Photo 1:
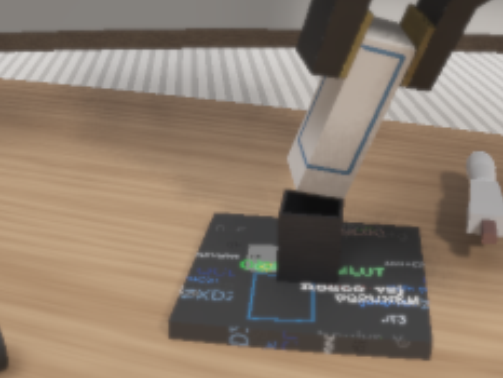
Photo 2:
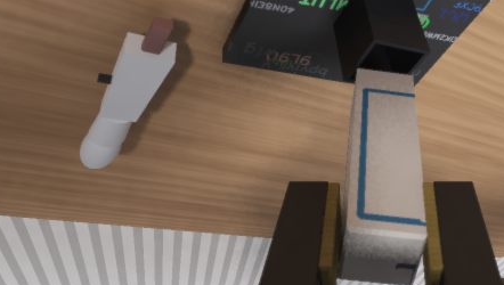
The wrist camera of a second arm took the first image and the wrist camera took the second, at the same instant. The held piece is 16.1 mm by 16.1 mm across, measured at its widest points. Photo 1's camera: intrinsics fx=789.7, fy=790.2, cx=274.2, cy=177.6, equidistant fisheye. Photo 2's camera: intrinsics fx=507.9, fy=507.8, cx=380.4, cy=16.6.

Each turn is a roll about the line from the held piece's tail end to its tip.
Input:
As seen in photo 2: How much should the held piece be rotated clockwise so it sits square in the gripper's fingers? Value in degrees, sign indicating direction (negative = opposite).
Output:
-9
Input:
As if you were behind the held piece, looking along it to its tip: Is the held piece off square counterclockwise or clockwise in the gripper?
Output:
Clockwise
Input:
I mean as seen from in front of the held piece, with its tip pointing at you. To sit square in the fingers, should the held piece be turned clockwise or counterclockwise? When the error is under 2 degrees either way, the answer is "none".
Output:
Clockwise
